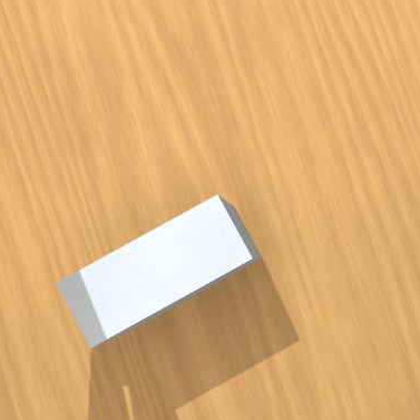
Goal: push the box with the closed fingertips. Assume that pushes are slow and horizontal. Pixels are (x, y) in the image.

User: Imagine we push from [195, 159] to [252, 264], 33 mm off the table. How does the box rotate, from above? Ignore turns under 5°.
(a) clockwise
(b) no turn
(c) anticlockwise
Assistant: a
